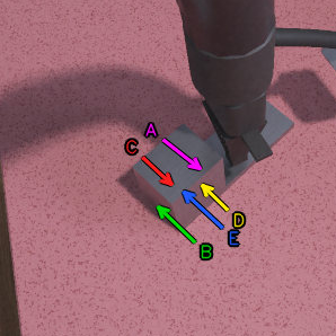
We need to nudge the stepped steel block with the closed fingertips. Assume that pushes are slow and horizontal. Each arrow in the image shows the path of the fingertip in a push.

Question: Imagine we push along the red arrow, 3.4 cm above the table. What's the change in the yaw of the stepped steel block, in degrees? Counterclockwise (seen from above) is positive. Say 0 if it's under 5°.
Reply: 20
